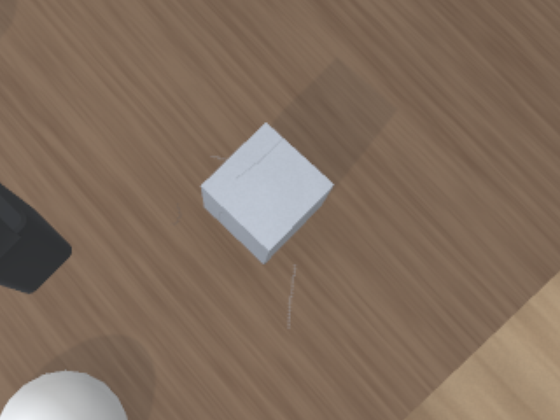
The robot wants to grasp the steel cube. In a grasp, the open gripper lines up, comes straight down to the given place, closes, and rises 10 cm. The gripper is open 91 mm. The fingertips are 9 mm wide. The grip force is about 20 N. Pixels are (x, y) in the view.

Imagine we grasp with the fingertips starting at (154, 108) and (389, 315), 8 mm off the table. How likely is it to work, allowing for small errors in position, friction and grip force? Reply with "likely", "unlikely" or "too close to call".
likely
